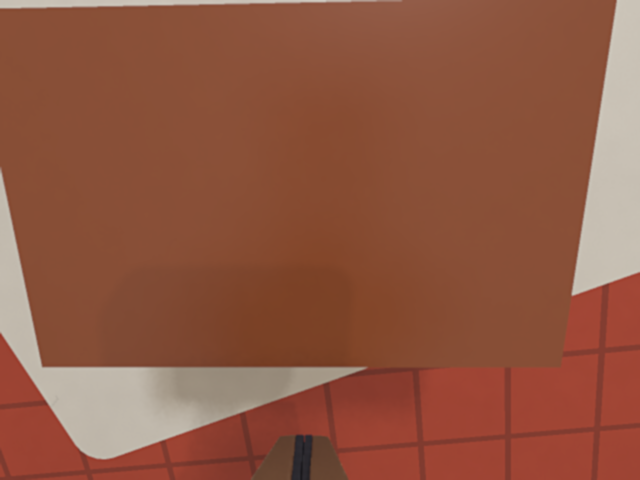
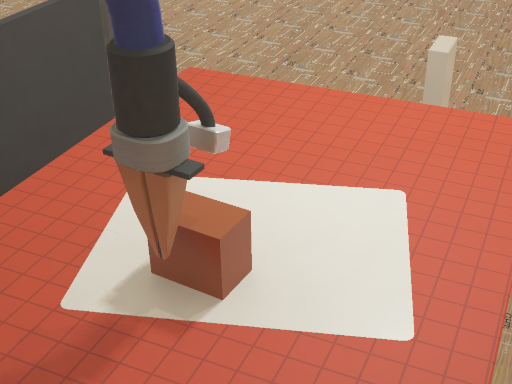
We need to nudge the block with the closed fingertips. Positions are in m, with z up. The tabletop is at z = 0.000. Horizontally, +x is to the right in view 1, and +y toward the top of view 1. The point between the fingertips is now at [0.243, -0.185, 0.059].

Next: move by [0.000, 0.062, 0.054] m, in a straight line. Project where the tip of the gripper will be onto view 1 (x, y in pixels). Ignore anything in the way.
[260, 278]

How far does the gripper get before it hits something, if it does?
All the way

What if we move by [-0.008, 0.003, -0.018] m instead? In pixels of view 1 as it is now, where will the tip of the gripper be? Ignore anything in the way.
[279, 386]

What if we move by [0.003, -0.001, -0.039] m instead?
[320, 358]
